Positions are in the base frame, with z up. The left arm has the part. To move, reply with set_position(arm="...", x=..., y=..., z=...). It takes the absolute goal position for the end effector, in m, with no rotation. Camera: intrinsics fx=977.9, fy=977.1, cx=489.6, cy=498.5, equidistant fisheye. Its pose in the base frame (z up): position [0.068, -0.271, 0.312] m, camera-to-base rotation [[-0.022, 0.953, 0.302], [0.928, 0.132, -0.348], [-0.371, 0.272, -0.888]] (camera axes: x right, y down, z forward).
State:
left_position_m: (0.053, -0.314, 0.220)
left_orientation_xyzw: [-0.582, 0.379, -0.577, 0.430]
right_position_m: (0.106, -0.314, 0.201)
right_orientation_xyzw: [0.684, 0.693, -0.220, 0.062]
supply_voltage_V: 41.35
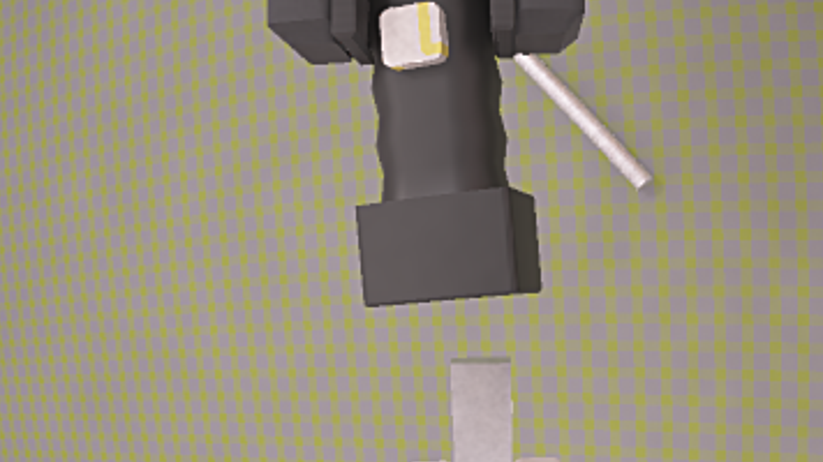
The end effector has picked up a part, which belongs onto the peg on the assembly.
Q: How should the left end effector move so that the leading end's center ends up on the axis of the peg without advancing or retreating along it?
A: set_position(arm="left", x=0.052, y=-0.315, z=0.211)
